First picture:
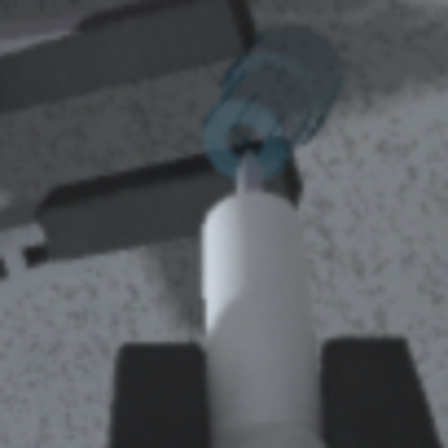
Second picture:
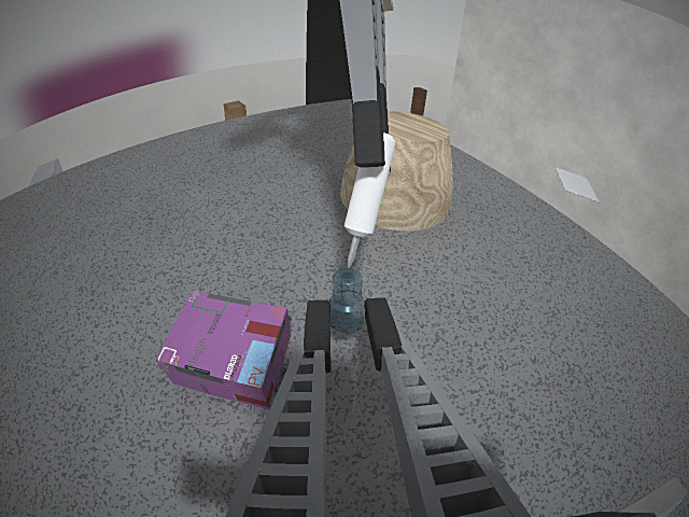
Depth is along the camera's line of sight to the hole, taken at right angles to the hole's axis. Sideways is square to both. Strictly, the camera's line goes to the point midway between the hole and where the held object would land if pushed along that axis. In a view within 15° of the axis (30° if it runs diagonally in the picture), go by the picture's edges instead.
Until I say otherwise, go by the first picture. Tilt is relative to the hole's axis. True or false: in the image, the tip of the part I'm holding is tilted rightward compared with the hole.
False
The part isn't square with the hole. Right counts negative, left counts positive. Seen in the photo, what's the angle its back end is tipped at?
-21°
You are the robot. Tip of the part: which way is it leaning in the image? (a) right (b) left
b
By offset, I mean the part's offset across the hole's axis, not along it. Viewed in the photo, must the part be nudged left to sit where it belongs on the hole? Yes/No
Yes
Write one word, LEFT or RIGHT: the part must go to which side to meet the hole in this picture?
LEFT
